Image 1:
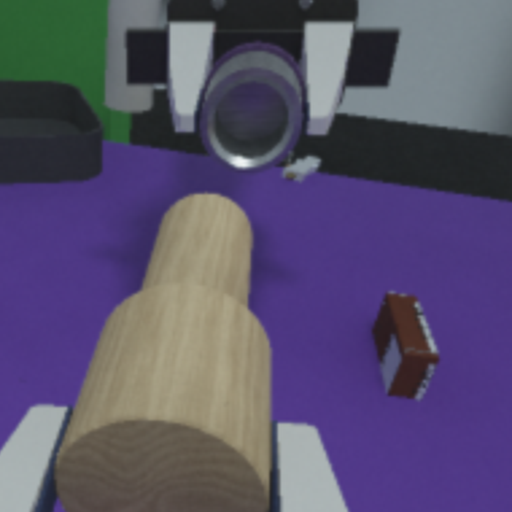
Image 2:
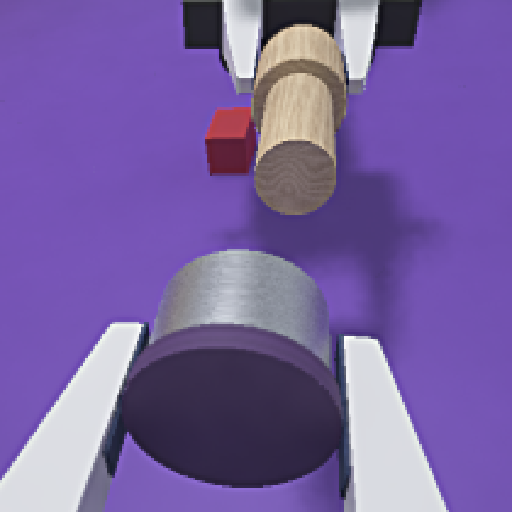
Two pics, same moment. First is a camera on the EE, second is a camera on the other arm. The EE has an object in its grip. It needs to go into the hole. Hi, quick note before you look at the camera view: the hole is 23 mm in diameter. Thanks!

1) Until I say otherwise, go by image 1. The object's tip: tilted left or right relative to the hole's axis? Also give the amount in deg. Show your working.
Tip at [204, 238]
50 mm back along its center line: [183, 360]
If it were straight, that would be at [183, 360]
The difference has a component of 0.0 px left
At about 5.37 px/mm, that's 0.0 / 5.37 = 0.0 mm
Its tail end leans asin(0.0 / 50) = 0° that way
Answer: 0°
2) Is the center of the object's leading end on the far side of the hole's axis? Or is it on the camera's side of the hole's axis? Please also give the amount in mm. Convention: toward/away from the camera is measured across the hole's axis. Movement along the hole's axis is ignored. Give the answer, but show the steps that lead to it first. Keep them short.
Image 1: tip at [204, 238], hole at [250, 123]
Image 2: tip at [295, 179], hole at [243, 319]
Let g be the gap along the axis, d the offset away from image 1's camera, and s the offset to the right in image 1
s ≈ -8.0 mm
In image 1 it looks 25.6 mm out along the axis: 0.29 g + 0.95 d + 0.06 s = 25.6
In image 2 it looks 40.1 mm out along the axis: 0.67 g - 0.74 d - 0.11 s = 40.1
Solving: g = 66.5 mm, d = 7.2 mm
Answer: Far side, 7.2 mm
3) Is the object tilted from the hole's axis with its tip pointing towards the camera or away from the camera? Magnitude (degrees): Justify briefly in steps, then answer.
If it were straight, the object would be seen about 26° from end-on
It's seen about 26° from end-on
Its tail end leans 26 - 26 = 0°
Answer: 0°
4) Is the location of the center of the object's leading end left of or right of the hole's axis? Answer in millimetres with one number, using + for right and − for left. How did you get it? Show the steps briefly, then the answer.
Tip at [204, 238], hole at [250, 123]
Gap along the axis ≈ 66.4 mm
Pushed straight in, it lands at [221, 144]
Its miss has a component of 25.8 px left
Scale that way ≈ 3.2 px/mm
Offset = 25.8 / 3.2 = 8.1 mm
Answer: -8.1
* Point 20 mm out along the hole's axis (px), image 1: [248, 146]
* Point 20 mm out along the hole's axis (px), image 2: [251, 256]
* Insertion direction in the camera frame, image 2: [-0.13, 0.68, -0.72]
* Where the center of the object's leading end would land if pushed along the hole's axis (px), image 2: [287, 347]
